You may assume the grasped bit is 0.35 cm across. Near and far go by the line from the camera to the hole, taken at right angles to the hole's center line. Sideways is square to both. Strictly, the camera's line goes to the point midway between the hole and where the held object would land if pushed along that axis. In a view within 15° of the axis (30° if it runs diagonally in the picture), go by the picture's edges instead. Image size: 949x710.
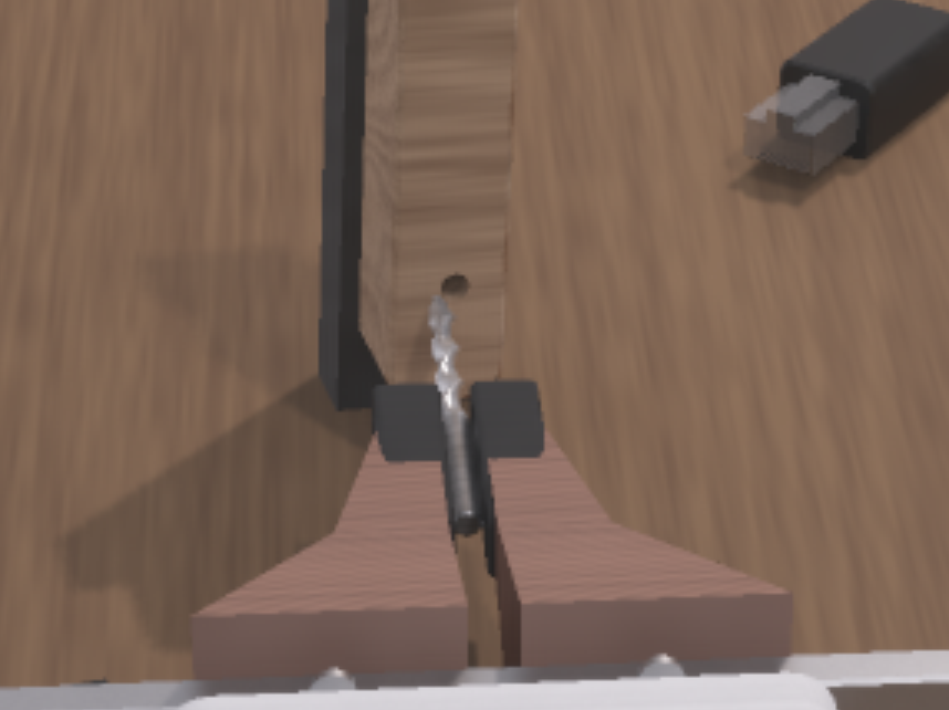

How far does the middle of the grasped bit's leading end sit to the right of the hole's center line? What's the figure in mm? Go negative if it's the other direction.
-2.7
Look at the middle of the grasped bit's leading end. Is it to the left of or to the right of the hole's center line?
left
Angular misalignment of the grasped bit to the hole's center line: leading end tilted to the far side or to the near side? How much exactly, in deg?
far side, 5 deg
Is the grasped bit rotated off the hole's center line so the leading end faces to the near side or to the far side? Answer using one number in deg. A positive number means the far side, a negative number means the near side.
+5
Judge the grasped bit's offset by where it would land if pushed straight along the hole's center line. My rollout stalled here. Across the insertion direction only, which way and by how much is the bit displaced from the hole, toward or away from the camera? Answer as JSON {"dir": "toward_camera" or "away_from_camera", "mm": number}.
{"dir": "away_from_camera", "mm": 1.3}
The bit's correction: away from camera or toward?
Toward the camera.
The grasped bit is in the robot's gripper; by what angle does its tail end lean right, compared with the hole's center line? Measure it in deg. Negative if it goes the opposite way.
-10
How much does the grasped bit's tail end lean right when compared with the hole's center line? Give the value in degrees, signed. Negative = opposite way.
-10
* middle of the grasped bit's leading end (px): (441, 306)
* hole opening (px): (455, 287)
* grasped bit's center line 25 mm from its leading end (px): (452, 399)
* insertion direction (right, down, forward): [-0.31, -0.47, 0.83]
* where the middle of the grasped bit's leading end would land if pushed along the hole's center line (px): (440, 305)
